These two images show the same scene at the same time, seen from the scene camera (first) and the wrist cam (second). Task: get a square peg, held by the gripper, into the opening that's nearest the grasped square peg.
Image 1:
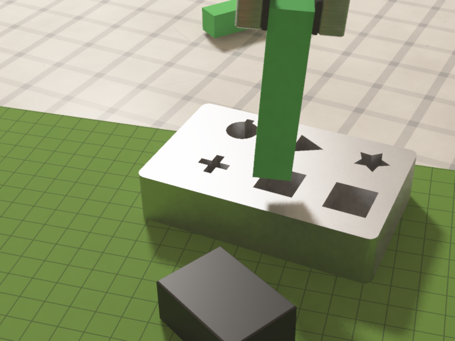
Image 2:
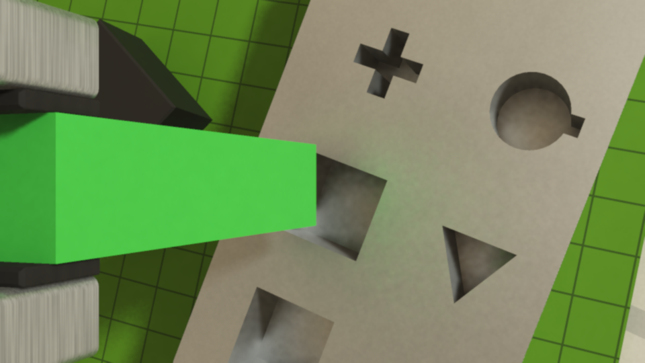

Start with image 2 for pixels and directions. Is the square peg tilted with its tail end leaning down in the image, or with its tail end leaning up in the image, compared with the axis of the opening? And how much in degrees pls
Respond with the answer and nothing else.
down, 5 degrees
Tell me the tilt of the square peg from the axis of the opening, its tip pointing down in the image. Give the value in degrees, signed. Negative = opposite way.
-5
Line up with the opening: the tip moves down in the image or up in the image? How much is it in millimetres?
down, 2 mm
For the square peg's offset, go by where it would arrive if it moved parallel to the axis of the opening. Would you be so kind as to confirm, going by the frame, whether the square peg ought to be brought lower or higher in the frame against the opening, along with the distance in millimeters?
Lower, 2 mm
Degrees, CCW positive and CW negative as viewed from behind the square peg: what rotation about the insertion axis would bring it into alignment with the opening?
-21°
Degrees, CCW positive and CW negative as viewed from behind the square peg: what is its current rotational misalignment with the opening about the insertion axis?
21°
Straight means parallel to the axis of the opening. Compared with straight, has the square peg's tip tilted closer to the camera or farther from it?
Closer to the camera.
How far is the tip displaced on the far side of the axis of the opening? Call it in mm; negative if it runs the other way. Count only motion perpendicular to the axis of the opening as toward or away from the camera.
+9
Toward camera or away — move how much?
9 mm toward the camera.
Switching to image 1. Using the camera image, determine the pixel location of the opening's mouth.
[279, 181]
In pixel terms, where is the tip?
[272, 167]
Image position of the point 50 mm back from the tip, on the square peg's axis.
[283, 73]
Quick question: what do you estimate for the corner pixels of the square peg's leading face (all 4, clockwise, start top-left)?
[254, 153], [291, 157], [290, 180], [252, 177]
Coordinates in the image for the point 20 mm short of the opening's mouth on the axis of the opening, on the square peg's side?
[281, 146]
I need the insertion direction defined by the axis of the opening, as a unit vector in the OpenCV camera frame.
[0.01, 0.81, 0.58]
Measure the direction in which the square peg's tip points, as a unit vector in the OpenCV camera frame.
[-0.06, 0.78, 0.63]
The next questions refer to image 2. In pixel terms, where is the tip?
[278, 185]
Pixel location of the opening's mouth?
[333, 205]
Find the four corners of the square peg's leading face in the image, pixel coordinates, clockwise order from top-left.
[243, 145], [316, 144], [316, 225], [243, 224]
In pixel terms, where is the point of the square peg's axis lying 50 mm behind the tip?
[152, 186]
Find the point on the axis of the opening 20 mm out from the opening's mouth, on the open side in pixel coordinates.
[305, 200]
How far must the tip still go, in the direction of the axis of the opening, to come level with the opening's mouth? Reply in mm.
14 mm
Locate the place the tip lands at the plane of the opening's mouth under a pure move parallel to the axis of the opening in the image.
[299, 189]
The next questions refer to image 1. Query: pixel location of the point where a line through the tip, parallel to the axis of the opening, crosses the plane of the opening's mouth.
[271, 191]
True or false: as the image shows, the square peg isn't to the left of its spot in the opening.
False
